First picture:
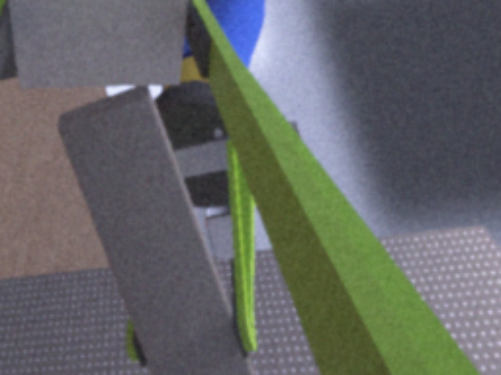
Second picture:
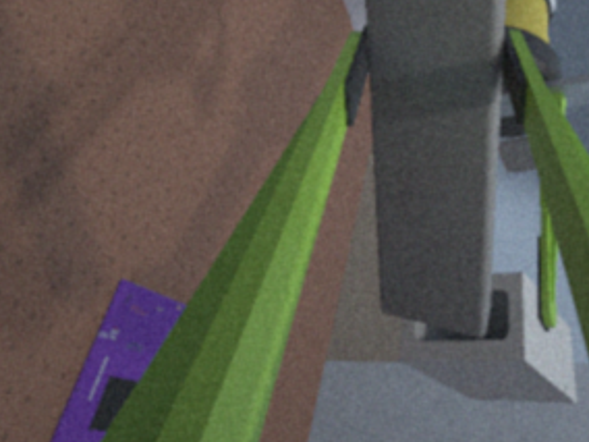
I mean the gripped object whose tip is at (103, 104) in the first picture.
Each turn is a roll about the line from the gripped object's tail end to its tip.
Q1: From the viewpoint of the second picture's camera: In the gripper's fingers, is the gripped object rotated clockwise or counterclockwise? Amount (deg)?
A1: Clockwise, 15°
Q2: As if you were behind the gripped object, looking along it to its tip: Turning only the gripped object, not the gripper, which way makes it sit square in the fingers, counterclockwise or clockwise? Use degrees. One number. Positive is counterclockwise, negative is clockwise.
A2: 15
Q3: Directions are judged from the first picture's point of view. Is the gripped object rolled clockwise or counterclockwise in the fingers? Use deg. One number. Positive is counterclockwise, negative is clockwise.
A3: 15
